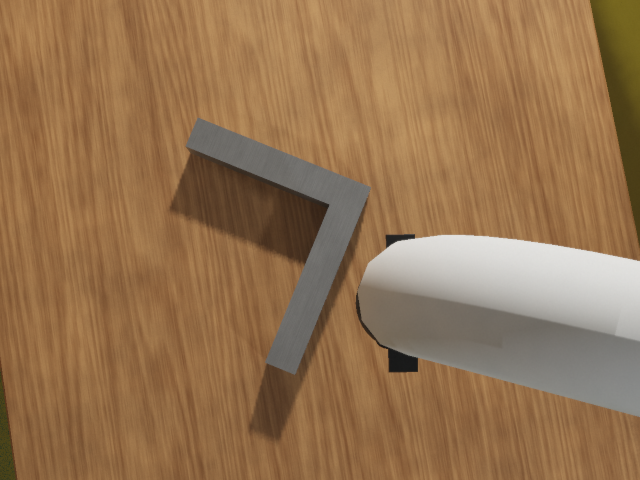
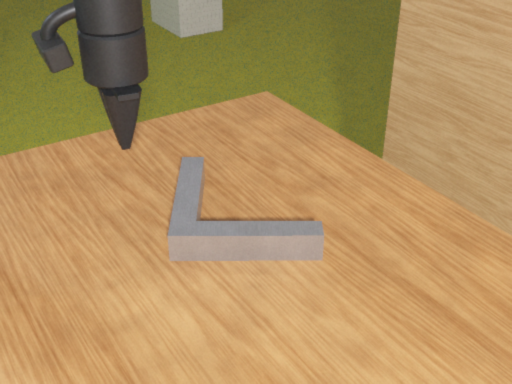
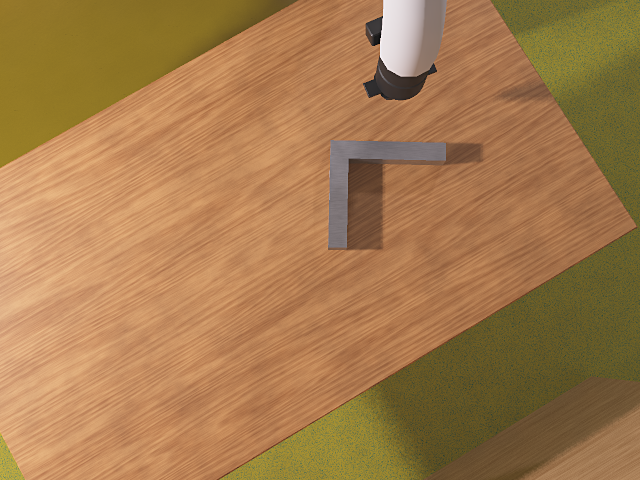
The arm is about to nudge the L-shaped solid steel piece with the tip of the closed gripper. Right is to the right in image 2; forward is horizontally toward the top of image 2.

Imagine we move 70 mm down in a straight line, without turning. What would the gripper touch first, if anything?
Nothing
